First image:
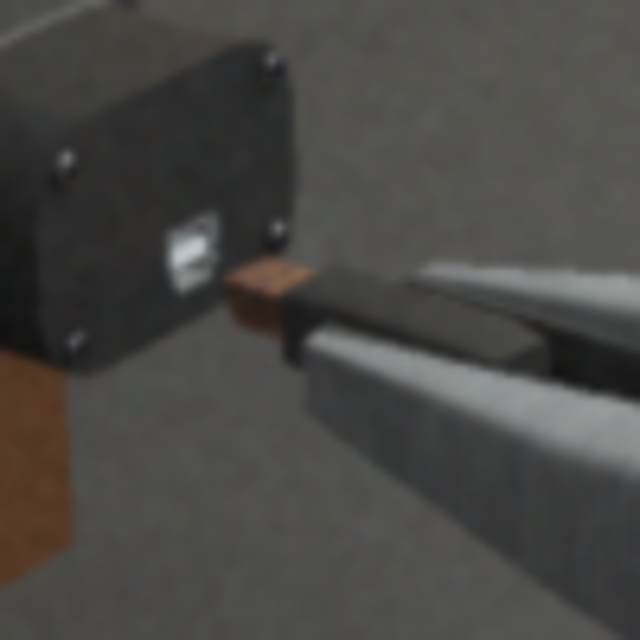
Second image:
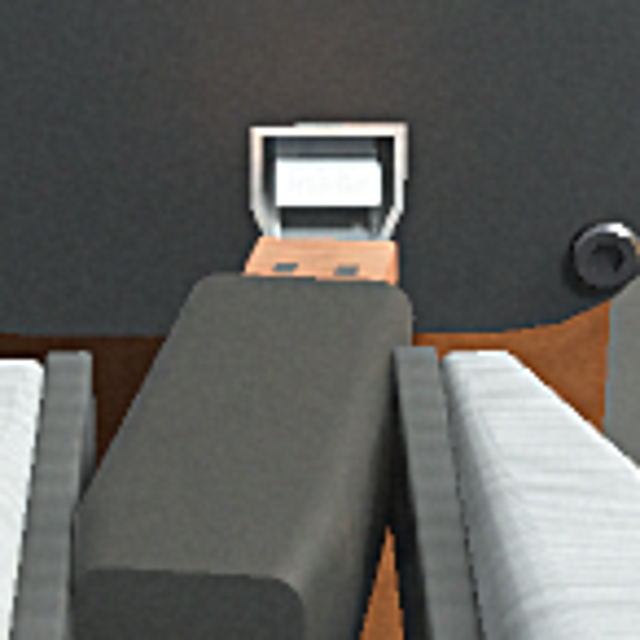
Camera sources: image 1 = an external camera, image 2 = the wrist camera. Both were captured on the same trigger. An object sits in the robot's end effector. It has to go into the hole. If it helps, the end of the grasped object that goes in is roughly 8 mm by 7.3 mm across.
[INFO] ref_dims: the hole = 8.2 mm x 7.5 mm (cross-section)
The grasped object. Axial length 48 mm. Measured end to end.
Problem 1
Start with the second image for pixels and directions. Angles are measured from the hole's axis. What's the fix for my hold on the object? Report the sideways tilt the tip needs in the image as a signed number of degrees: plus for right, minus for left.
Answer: -9°
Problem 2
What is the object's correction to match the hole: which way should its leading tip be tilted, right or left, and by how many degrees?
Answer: Left, 9 degrees
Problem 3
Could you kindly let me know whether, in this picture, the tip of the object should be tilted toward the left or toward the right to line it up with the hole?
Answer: The tip should be tilted toward the left.
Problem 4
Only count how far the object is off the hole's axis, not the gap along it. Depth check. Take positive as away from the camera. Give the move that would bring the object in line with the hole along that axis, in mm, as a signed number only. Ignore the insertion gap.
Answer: -3
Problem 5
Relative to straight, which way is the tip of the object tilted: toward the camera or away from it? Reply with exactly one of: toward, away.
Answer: away
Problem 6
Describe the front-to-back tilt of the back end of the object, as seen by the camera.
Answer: Leaning toward the camera
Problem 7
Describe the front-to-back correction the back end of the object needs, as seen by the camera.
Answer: Leaning away from the camera
